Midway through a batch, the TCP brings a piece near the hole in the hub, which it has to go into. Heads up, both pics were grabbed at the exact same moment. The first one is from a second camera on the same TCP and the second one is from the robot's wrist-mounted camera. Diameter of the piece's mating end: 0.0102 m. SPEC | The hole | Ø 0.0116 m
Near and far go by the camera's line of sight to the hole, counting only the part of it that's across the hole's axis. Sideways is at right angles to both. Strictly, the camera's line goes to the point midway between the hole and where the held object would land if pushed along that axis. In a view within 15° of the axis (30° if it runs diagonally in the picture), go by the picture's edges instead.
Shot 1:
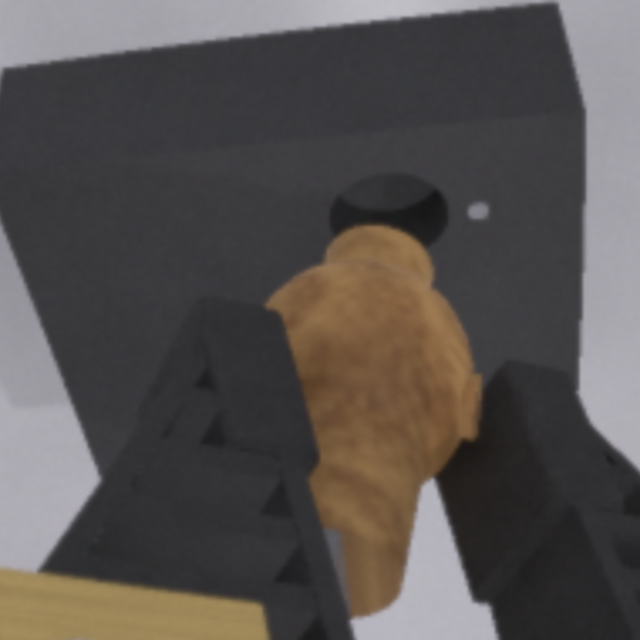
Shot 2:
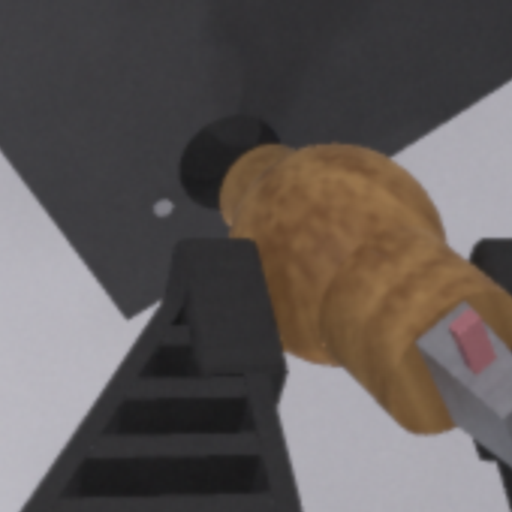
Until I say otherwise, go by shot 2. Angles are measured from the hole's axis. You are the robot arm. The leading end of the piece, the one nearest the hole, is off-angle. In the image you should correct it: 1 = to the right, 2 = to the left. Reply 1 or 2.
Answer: 1
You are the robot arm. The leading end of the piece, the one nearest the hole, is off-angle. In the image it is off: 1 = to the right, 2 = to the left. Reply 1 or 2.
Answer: 2
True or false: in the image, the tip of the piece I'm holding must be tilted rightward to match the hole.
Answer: True
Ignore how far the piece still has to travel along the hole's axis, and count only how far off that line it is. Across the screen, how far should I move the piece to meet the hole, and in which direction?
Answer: 1.2 mm to the left
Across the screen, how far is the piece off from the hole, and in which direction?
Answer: 1.2 mm to the right
